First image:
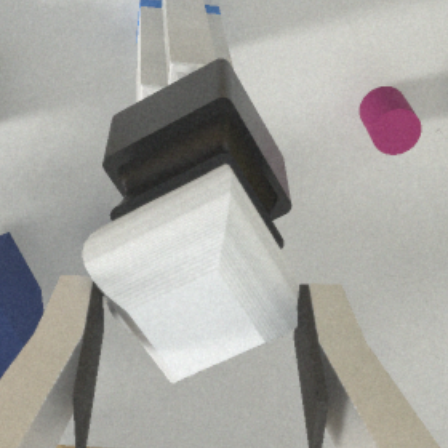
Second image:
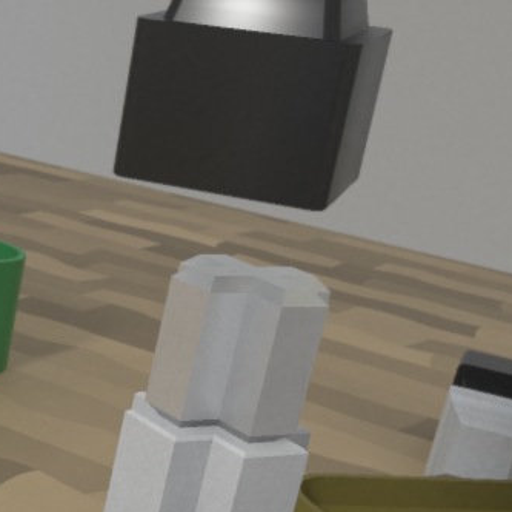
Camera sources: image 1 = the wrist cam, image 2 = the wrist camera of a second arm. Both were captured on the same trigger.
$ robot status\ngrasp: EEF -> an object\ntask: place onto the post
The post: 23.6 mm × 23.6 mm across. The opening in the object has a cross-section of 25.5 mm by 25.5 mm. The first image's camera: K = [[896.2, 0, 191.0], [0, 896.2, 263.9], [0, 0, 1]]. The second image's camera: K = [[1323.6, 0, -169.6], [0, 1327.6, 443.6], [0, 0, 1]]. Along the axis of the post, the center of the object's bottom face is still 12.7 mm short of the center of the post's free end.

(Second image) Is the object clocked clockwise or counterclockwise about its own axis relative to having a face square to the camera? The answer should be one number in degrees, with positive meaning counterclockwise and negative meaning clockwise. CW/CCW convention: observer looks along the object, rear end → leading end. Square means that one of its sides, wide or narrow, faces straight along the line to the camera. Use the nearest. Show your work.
Across its leading end, its midline runs from (139, 159) to (343, 194)
Square to the camera, that would run from (135, 163) to (344, 190)
So it's rolled about 11° clockwise
Final answer: -11

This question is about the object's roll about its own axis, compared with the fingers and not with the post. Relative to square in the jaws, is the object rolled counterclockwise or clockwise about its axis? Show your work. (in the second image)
Across its leading end, its midline runs from (139, 159) to (343, 194)
Square in the fingers, that would run from (168, 154) to (316, 201)
So it's rolled about 32° counterclockwise
Final answer: Counterclockwise

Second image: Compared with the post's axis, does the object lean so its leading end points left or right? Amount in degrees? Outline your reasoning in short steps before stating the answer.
Leading end at (238, 176)
20 mm back along its center line: (264, 41)
If it were straight, that would be at (269, 41)
The difference has a component of 4.2 px left
At about 6.98 px/mm, that's 4.2 / 6.98 = 0.6 mm
Its rear end leans asin(0.6 / 20) = 2° that way, so its leading end points right
Final answer: Right, 2 degrees

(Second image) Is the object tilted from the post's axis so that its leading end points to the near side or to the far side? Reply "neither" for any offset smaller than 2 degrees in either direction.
Far side

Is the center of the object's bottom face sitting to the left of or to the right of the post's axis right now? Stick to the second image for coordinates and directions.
Left

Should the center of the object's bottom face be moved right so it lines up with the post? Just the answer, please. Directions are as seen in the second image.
Yes

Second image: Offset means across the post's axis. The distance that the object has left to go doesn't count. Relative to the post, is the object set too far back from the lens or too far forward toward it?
Too far back from the lens, 5.8 mm.

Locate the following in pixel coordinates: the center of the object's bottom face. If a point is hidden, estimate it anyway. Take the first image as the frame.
(198, 140)

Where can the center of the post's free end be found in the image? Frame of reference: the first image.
(192, 148)

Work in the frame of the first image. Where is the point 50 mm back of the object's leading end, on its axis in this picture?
(197, 253)

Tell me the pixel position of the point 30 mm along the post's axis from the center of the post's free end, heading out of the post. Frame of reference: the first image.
(199, 205)

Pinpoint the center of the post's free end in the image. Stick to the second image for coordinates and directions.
(254, 271)

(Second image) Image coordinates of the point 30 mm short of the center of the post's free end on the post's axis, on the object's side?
(303, 68)

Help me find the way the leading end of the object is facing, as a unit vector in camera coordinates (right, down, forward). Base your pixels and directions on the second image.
[-0.07, 0.91, 0.41]

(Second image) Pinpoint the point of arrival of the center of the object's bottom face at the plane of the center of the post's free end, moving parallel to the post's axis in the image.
(219, 257)

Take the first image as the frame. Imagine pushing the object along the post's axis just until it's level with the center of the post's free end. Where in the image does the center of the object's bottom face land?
(195, 119)
